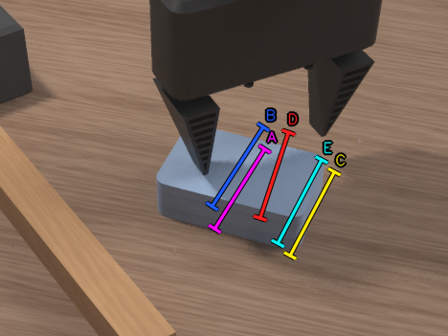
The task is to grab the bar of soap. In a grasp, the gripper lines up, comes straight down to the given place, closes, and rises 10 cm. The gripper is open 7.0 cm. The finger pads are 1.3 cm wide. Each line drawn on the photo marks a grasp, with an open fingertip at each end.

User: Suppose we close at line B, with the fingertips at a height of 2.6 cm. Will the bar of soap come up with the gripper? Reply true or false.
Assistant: false
